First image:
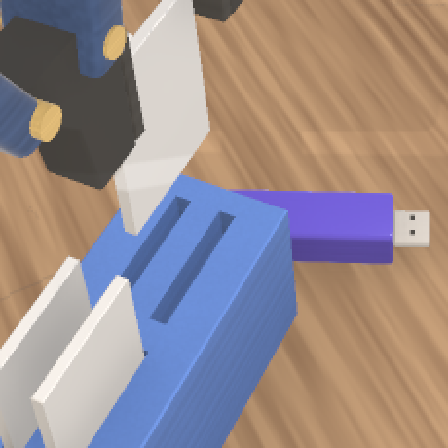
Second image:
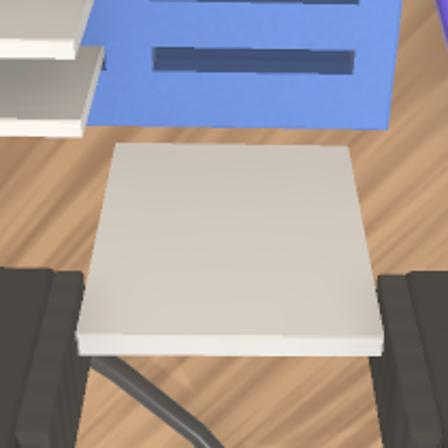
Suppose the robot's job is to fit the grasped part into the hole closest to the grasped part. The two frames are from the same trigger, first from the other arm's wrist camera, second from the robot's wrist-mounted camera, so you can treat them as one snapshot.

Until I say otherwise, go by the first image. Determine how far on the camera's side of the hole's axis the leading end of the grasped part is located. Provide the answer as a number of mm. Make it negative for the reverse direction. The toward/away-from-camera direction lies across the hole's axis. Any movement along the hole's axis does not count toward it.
1.9

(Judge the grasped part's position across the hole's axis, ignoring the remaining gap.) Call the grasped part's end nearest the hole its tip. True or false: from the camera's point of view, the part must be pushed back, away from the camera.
True

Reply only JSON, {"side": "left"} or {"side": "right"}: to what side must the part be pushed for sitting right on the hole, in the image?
{"side": "right"}

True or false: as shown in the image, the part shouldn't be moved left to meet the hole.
True

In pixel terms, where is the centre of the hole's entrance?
(193, 265)

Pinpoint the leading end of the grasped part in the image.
(169, 180)

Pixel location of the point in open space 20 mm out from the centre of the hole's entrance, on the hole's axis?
(180, 187)

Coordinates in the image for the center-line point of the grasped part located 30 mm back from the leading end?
(145, 41)

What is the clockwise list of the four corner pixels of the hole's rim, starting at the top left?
(219, 210), (235, 216), (165, 324), (149, 318)

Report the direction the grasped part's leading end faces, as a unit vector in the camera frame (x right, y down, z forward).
[0.10, 0.77, 0.63]

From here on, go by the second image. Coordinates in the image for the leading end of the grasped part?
(232, 152)

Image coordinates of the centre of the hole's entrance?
(253, 60)

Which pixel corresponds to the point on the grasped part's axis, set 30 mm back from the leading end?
(231, 331)

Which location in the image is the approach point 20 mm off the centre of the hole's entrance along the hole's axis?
(255, 135)

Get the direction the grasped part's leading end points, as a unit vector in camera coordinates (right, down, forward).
[-0.03, -0.61, 0.79]

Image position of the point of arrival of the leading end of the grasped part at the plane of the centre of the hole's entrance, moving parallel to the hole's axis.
(233, 59)

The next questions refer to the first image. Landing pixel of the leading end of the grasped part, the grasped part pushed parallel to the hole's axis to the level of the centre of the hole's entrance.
(185, 276)
